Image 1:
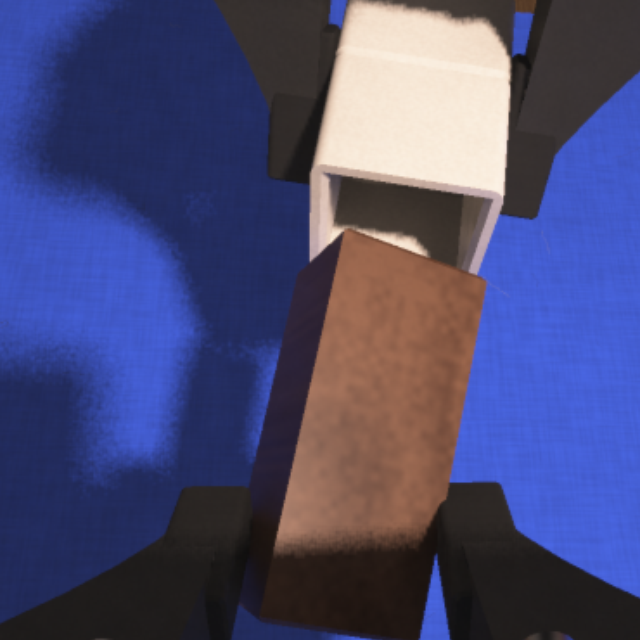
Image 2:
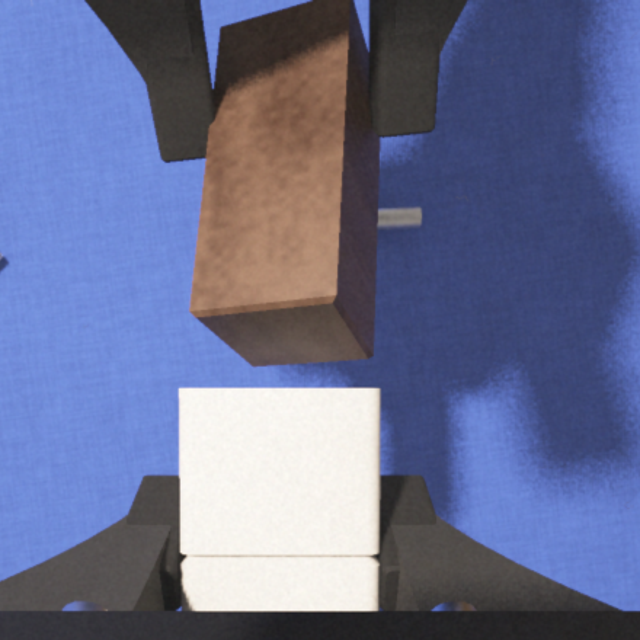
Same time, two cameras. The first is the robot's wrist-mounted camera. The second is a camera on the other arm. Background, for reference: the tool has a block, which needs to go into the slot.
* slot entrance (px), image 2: (282, 391)

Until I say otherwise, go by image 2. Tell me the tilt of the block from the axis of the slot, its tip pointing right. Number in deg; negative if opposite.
-3.7

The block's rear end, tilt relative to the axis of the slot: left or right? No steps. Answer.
right
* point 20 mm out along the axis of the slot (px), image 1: (383, 344)

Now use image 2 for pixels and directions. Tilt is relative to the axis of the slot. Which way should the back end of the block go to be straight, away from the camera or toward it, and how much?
Toward the camera, 16.4 degrees.

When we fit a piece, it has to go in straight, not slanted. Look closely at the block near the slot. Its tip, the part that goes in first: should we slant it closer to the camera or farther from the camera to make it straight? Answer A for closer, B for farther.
B
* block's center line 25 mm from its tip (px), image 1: (355, 425)

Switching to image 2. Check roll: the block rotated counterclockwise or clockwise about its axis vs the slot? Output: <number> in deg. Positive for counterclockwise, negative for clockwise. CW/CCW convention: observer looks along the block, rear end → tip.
-20.2

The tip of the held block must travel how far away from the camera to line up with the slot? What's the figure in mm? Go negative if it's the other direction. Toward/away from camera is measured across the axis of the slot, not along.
2.2

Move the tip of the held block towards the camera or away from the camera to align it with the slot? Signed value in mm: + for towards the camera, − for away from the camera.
-2.2
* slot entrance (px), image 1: (397, 241)
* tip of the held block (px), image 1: (387, 273)
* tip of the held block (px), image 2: (287, 339)

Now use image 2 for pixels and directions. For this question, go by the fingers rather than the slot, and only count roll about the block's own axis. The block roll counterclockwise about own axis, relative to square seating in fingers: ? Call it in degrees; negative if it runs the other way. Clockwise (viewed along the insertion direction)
-21.7
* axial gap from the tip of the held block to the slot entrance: 8.3 mm
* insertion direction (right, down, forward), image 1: [0.13, -0.90, 0.42]
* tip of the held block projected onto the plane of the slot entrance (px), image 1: (393, 232)
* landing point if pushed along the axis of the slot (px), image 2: (287, 390)
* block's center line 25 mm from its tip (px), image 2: (296, 204)
